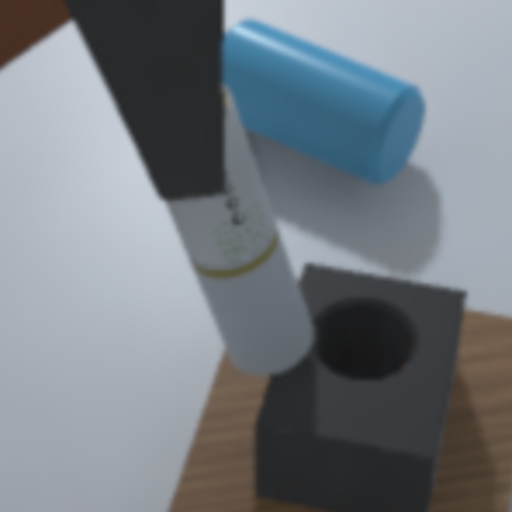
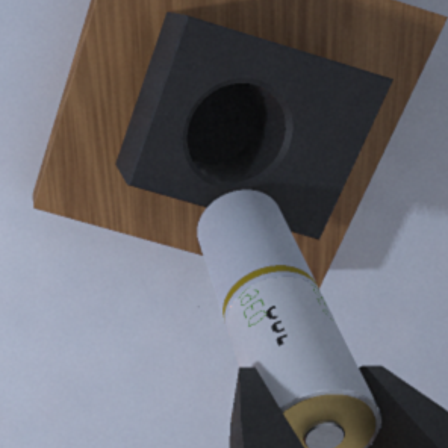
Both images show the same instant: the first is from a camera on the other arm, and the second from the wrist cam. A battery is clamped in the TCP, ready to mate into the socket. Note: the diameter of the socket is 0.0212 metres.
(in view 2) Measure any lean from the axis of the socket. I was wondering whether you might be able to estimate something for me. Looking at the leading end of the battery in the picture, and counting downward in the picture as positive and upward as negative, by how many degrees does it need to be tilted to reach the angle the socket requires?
+15°

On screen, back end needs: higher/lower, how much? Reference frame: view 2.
Higher, 15°

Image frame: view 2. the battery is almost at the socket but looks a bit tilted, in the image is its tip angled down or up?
its tip is angled up.

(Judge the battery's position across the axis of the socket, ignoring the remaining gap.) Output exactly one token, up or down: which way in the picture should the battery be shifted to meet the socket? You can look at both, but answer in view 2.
up
